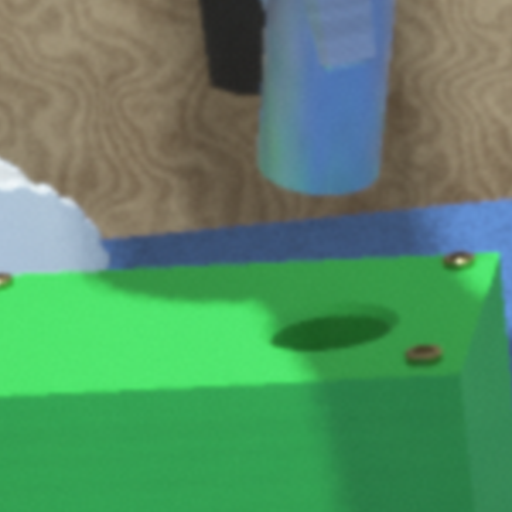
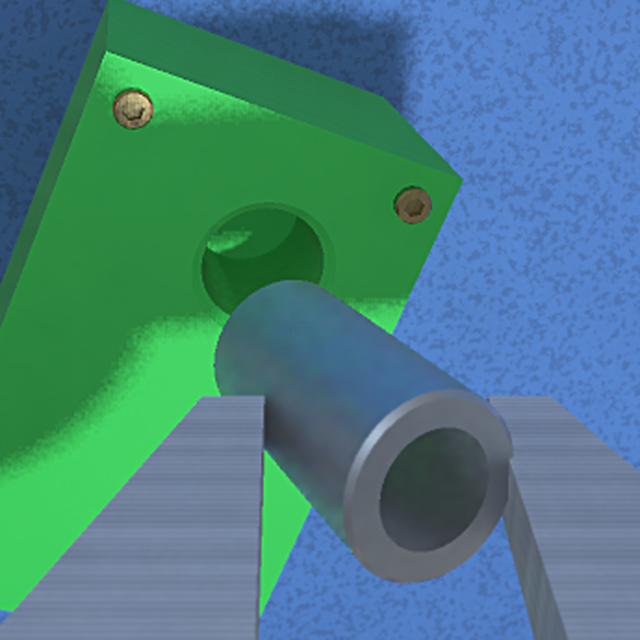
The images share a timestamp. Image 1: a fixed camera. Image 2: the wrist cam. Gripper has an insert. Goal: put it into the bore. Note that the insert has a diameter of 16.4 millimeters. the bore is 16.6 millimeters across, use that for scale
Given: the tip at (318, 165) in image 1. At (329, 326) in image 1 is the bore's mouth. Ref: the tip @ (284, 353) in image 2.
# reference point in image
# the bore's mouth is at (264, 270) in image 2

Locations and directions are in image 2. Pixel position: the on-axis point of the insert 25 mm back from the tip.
(403, 461)
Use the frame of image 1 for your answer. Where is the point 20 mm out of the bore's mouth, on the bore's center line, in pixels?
(313, 190)
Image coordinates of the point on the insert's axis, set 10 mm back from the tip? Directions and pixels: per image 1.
(323, 100)
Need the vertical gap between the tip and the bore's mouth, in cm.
2.30 cm
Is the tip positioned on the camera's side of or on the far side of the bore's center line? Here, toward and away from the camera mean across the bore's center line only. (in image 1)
far side
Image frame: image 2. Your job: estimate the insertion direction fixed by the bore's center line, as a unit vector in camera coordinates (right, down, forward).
[-0.17, -0.26, 0.95]
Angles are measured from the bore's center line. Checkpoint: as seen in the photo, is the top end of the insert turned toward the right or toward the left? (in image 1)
right
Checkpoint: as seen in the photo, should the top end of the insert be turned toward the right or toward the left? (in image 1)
left
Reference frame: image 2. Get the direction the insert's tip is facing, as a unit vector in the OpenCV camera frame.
[-0.41, -0.11, 0.90]
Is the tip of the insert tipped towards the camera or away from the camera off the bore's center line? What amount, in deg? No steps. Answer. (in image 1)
away, 13°
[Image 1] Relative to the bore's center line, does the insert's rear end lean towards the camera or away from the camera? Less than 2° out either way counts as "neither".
towards
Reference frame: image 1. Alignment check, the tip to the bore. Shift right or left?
left
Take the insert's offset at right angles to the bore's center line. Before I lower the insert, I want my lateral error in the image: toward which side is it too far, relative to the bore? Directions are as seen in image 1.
The right.
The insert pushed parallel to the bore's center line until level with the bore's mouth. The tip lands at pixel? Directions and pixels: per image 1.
(337, 322)
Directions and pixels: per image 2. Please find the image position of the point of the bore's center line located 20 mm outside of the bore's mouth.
(290, 349)
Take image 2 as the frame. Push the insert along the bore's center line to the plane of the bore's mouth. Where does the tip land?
(256, 261)
